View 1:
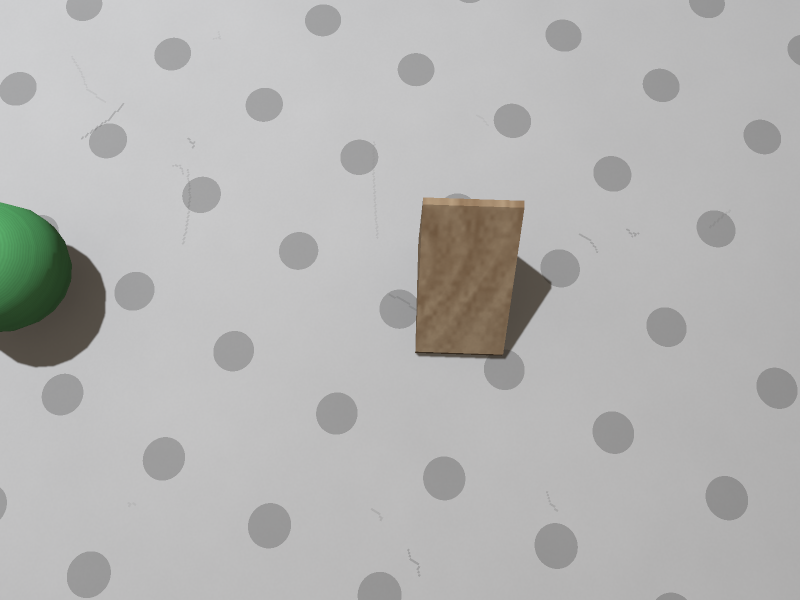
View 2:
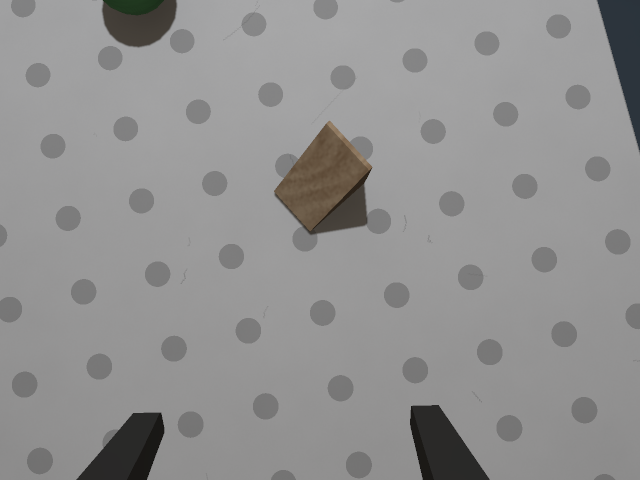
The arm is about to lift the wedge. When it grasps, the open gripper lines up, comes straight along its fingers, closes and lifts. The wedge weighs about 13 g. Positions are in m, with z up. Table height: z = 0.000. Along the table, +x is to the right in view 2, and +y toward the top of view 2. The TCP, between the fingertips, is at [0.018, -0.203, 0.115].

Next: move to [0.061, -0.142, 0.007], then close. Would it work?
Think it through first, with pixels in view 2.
Open fingertips: [327, 219] and [453, 216]
Their height above the table: 0.007 m
Way in: a finger hits the wedge at [322, 217].
Answer: No.

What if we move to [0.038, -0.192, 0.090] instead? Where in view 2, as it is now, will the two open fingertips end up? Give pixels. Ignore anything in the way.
[257, 357] and [460, 351]

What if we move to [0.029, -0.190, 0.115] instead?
[204, 369] and [451, 363]

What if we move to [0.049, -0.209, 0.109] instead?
[287, 438] and [524, 432]
